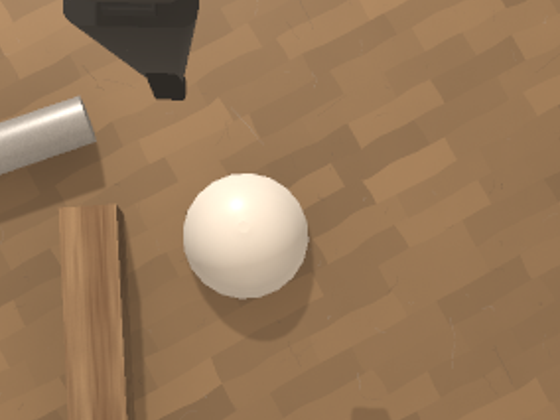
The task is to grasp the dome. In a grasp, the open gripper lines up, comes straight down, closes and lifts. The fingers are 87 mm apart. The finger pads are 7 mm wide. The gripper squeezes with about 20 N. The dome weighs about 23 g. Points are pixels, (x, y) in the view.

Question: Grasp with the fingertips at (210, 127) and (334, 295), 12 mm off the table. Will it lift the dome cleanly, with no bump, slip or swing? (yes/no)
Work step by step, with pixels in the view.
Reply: Way in: clear.
The fingers overlap it by 12 mm from their tips.
They meet a corner or a slope.
That's too steep for friction to hold.
Answer: no
